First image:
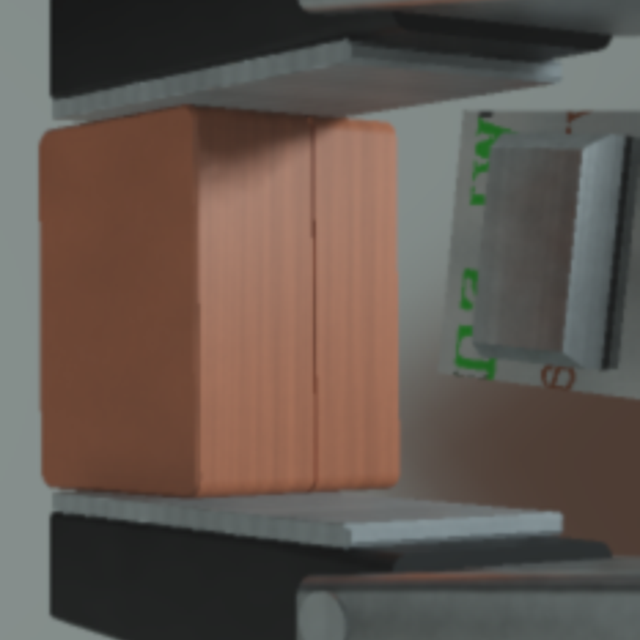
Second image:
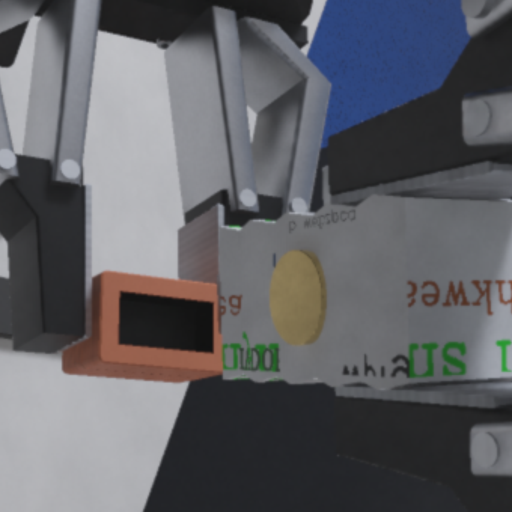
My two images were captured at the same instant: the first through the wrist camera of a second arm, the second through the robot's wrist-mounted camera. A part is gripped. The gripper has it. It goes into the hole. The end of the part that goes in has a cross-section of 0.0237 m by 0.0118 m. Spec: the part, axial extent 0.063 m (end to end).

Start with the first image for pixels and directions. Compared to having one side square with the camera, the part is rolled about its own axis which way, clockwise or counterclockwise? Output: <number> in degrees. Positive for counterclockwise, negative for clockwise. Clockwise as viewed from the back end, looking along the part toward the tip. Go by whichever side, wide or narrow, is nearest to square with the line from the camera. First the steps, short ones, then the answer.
Across its tip, its midline runs from (516, 347) to (535, 148)
Square to the camera, that would run from (517, 347) to (534, 148)
So it's rolled about 1° counterclockwise
=> +1
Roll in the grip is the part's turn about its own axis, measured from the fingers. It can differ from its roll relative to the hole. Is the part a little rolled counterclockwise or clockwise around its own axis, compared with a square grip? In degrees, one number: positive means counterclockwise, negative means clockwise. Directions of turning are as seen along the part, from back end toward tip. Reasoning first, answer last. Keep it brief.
Across its tip, its midline runs from (516, 347) to (535, 148)
Square in the fingers, that would run from (516, 347) to (535, 148)
So it's rolled about 0°
=> 0
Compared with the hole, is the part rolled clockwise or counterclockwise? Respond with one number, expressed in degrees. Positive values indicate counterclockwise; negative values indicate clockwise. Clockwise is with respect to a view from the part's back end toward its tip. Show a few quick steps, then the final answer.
Across its tip, its midline runs from (516, 347) to (535, 148)
Matched to the hole, that would run from (527, 347) to (524, 148)
So it's rolled about 7° counterclockwise
=> +7
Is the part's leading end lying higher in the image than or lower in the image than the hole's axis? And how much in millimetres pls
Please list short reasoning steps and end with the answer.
Tip at (525, 248), hole at (311, 308)
Gap along the axis ≈ 30.1 mm
Pushed straight in, it lands at (311, 238)
Its miss has a component of 70.0 px up in the image
Scale that way ≈ 10.66 px/mm
Offset = 70.0 / 10.66 = 6.6 mm
=> Higher, 6.6 mm
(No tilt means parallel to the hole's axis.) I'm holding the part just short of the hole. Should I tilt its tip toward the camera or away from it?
Away from the camera.
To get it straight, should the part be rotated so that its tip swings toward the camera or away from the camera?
Away from the camera
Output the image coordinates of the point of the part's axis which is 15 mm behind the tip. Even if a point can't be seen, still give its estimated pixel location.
(603, 252)
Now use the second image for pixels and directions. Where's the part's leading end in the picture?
(260, 303)
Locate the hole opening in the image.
(167, 322)
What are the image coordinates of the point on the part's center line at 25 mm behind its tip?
(331, 299)
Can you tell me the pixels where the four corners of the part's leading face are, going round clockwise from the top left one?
(216, 279), (301, 279), (302, 327), (218, 329)
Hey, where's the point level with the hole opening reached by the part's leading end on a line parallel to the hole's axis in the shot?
(192, 325)
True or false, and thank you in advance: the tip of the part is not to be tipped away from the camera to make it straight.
True
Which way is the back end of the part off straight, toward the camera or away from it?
Toward the camera, by 2°.
